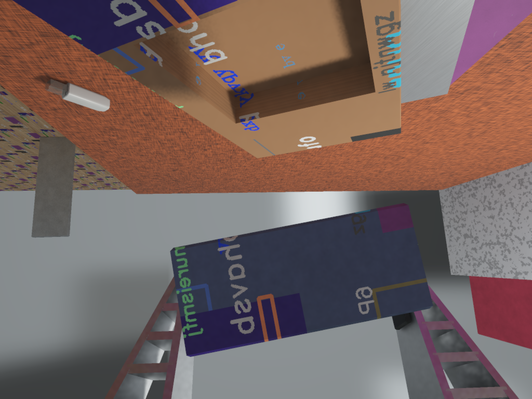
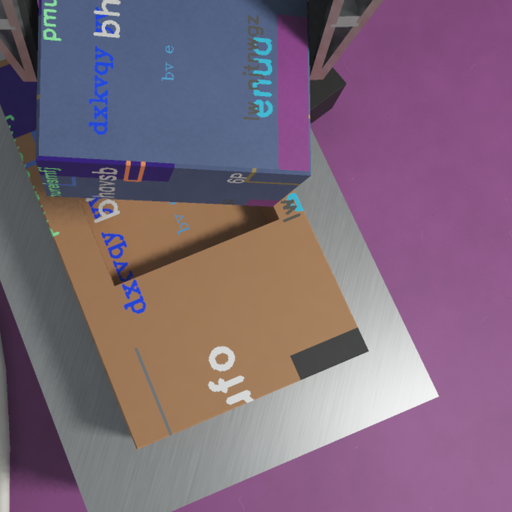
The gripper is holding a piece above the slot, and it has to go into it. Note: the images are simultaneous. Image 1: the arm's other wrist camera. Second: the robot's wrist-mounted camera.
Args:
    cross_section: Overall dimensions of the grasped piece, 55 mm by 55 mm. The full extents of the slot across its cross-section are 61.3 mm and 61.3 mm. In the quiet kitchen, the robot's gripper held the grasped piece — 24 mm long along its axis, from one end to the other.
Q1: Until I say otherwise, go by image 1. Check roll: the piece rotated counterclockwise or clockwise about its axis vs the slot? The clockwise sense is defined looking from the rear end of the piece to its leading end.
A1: Clockwise

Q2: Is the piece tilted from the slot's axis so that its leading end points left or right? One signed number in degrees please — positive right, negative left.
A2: -8.2

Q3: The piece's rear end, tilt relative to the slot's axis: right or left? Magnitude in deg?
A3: 8.2 degrees right

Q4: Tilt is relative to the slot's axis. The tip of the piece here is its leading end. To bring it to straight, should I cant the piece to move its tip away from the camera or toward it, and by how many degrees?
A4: Tip away from the camera, 4.1°

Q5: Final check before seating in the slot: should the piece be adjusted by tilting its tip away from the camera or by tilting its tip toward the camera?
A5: It should be adjusted by tilting its tip 4.1° away from the camera.

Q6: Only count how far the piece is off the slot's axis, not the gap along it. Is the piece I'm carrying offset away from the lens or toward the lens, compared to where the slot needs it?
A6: It's offset away from the lens.

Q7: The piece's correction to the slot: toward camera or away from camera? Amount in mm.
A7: Toward camera, 1.7 mm.
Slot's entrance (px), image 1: (273,72)
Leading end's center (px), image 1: (283,228)
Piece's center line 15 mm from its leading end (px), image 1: (292,276)
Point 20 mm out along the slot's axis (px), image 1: (276,128)
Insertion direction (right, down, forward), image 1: [-0.04, -0.98, 0.18]
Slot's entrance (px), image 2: (163,173)
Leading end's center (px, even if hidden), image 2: (163,92)
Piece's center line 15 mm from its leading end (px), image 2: (172,57)
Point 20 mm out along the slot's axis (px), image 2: (162,146)
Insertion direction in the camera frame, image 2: [0.00, 0.13, 0.99]
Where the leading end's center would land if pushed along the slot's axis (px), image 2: (165,178)
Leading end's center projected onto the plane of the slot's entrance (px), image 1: (274,75)
